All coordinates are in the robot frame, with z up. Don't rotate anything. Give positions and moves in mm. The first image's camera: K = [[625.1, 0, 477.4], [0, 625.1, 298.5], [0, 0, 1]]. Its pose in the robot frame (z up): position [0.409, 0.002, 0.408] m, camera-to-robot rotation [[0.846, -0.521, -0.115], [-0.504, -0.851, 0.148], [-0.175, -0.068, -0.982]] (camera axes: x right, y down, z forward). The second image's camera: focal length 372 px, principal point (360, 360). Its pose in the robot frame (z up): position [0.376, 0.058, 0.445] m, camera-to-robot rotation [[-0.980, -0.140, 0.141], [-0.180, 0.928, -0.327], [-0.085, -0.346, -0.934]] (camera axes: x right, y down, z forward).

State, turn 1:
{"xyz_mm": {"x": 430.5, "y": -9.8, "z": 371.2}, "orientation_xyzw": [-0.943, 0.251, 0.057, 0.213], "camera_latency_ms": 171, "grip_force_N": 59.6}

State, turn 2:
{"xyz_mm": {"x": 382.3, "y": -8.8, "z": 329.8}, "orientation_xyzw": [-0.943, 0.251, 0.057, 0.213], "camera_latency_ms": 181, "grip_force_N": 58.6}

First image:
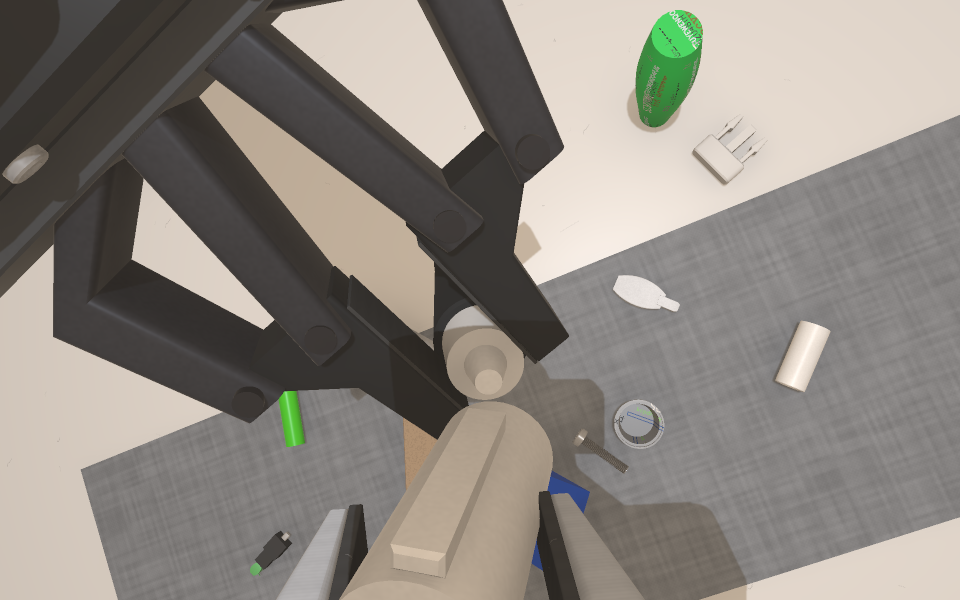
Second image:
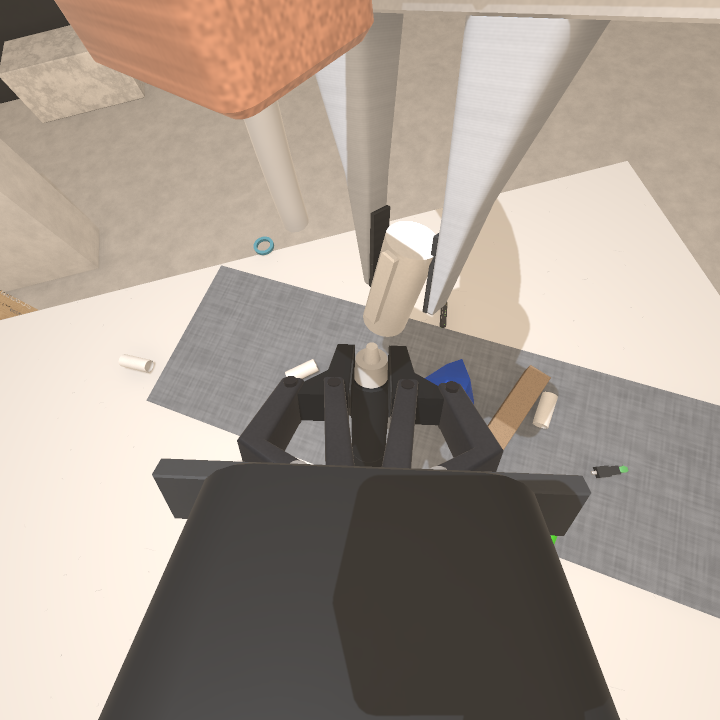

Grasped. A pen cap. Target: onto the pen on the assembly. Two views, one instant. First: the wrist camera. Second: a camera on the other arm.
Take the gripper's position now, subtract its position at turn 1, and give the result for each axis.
{"x": -48.2, "y": 1.0, "z": -41.4}
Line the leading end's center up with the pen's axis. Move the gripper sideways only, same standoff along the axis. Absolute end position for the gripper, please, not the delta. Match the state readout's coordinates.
{"x": 385.8, "y": -2.9, "z": 332.6}
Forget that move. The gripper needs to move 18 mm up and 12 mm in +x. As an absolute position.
{"x": 394.3, "y": -8.8, "z": 347.8}
